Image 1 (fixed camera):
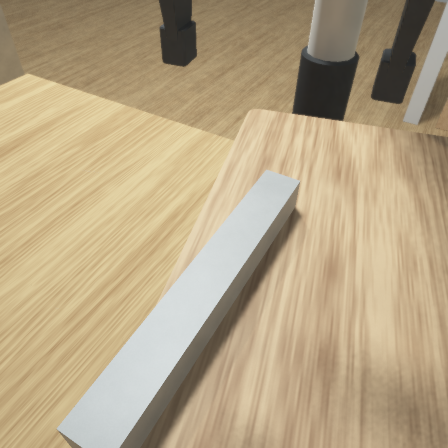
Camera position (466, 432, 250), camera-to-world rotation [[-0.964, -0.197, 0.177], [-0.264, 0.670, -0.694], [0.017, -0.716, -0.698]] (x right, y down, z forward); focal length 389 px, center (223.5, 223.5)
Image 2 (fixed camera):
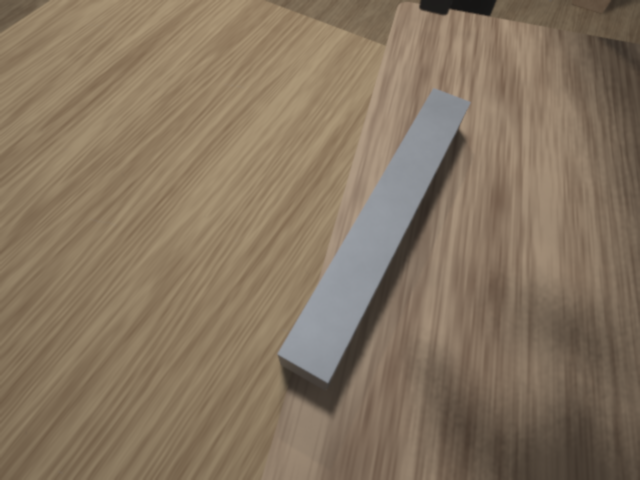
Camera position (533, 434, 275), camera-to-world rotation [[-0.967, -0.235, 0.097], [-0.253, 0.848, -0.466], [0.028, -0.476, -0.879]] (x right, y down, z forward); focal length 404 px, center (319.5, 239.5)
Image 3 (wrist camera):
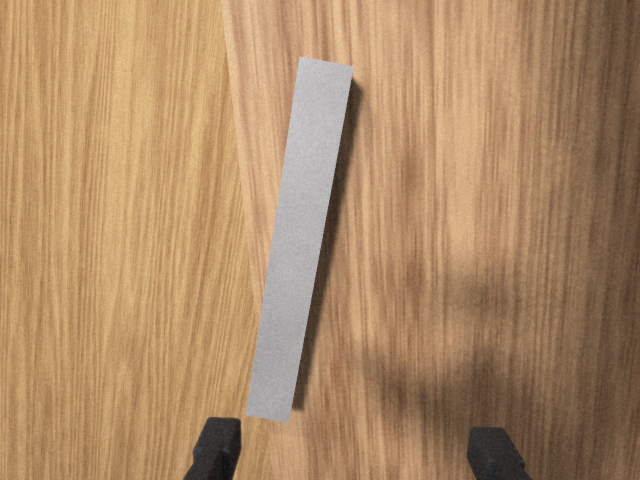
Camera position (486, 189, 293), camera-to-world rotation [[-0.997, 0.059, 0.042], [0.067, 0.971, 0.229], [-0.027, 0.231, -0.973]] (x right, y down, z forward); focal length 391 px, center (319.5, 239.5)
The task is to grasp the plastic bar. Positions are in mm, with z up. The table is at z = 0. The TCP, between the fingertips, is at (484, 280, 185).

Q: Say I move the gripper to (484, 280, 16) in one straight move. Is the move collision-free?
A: No

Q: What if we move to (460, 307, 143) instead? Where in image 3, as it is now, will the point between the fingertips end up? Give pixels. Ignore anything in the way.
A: (406, 418)

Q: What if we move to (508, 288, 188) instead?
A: (283, 467)

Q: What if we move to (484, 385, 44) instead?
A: (349, 421)

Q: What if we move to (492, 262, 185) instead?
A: (326, 389)
